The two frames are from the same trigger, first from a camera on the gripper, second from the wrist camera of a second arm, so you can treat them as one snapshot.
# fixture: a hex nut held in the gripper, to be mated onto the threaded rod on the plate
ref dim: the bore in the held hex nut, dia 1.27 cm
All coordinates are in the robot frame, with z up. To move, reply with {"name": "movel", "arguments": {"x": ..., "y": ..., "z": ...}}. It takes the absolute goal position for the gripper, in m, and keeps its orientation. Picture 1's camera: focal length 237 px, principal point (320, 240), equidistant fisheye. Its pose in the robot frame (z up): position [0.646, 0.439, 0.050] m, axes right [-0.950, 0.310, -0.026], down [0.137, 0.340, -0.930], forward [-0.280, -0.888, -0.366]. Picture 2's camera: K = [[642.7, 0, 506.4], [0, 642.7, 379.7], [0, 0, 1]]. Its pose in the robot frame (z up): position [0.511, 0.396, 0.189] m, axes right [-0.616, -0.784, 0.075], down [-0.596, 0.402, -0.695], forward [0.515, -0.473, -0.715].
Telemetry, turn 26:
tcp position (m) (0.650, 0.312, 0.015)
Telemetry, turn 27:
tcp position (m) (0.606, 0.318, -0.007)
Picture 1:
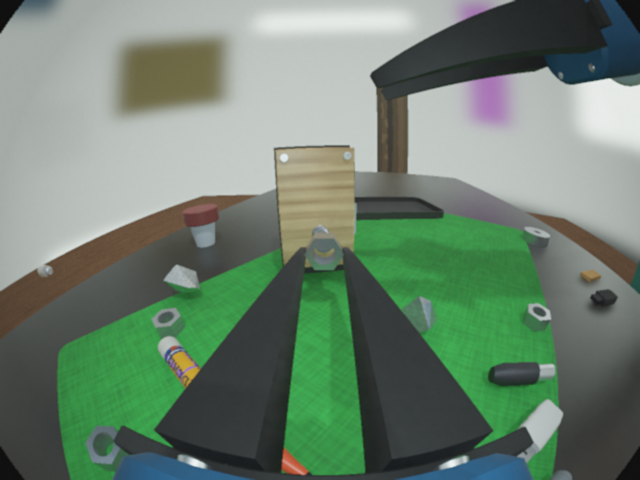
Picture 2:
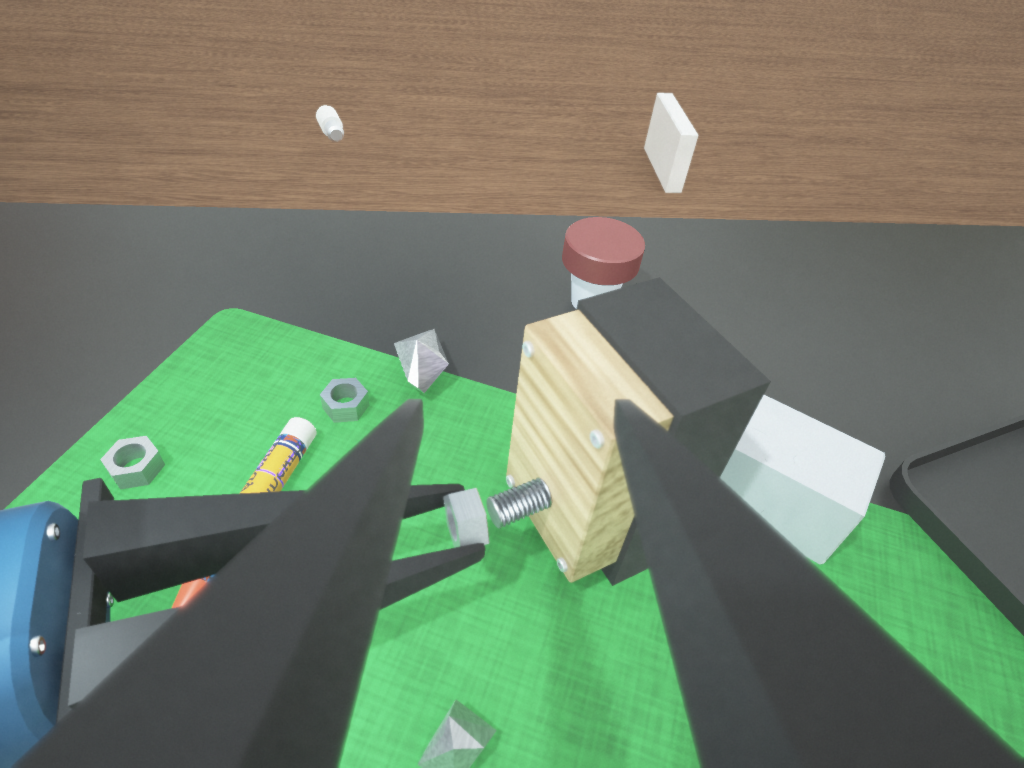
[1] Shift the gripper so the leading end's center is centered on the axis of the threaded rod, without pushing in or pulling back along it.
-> {"name": "movel", "arguments": {"x": 0.605, "y": 0.318, "z": -0.007}}
